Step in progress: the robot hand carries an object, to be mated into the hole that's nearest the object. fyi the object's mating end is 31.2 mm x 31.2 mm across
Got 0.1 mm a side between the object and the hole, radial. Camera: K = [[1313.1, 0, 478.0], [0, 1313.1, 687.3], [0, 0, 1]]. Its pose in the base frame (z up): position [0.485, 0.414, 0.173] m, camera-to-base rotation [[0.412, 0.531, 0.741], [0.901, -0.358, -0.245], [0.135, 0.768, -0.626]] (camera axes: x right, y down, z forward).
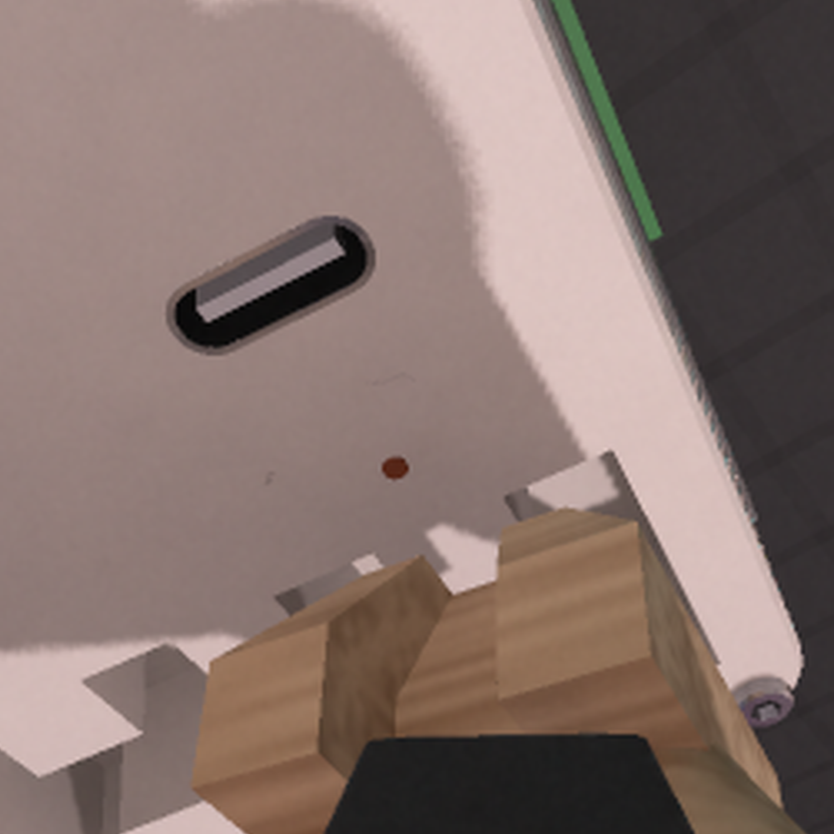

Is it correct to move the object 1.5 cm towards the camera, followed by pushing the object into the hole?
Not yet. That move goes the wrong way. Tilt the object's back end 8° right, pivoting on its leading end. Move the object 1.5 cm away from the camera. Then slide it straight in.
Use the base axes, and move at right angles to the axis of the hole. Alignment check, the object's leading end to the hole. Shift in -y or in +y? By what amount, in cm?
-y, 0.4 cm
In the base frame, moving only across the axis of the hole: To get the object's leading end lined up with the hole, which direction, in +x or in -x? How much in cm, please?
+x, 1.4 cm
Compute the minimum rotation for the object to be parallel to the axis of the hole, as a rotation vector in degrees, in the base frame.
[-8, 1, 0]
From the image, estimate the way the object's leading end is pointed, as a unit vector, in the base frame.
[0.02, 0.14, -0.99]
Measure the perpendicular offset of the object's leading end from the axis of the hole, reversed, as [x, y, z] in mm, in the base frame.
[13.9, -4.1, 0.0]
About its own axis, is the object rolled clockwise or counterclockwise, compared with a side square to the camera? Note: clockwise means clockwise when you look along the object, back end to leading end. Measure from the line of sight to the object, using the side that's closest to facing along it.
counterclockwise
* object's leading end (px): x=508, y=607
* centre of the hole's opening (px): x=511, y=632
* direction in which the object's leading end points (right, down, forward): [0.00, -0.80, 0.60]
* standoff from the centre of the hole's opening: 1.0 cm
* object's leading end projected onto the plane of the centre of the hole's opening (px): x=490, y=519
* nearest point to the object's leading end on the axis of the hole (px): x=528, y=717
